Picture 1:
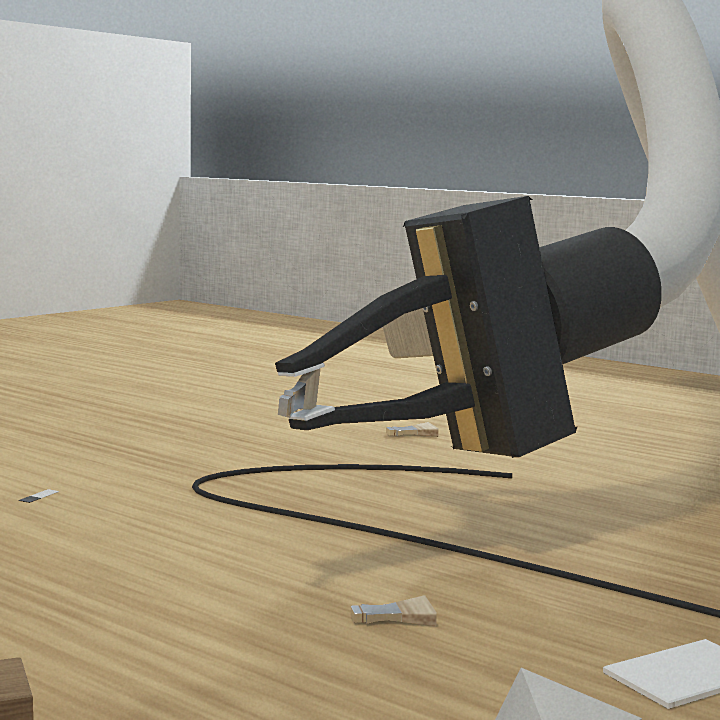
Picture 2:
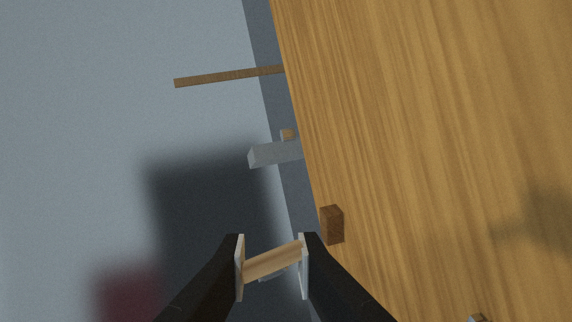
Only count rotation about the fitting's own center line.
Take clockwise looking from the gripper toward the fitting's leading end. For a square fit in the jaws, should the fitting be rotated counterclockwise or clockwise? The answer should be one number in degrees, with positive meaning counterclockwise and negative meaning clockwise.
-21
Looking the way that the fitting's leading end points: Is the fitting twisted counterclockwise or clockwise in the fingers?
counterclockwise
